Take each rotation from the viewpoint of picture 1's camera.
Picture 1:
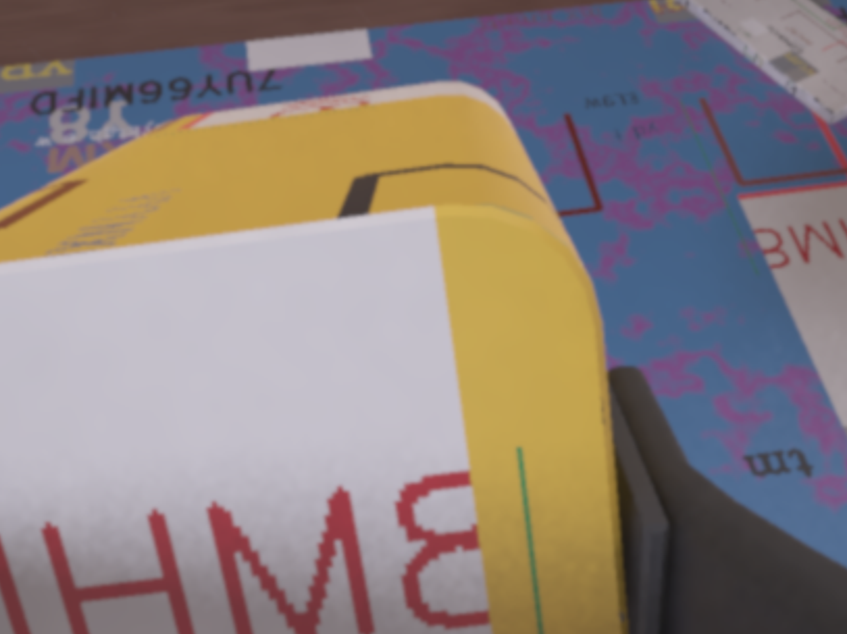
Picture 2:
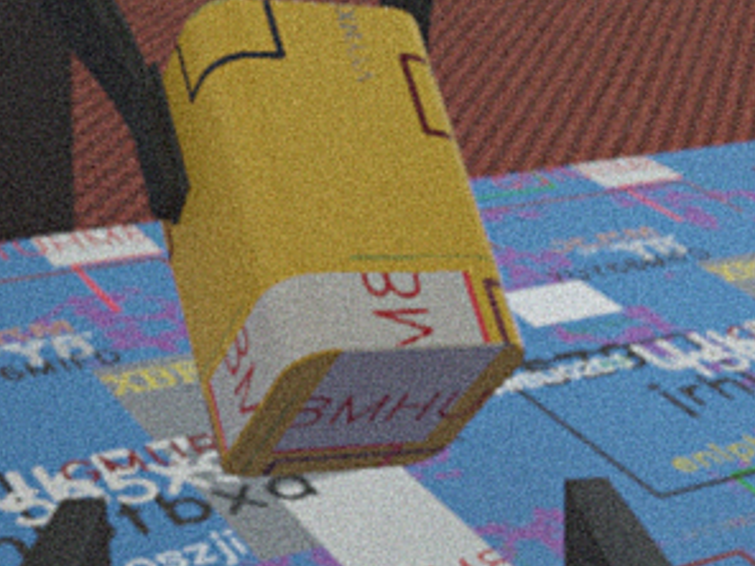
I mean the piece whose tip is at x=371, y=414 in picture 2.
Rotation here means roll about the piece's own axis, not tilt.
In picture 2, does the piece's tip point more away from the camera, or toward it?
toward
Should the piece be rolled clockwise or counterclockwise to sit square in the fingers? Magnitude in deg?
clockwise, 6°
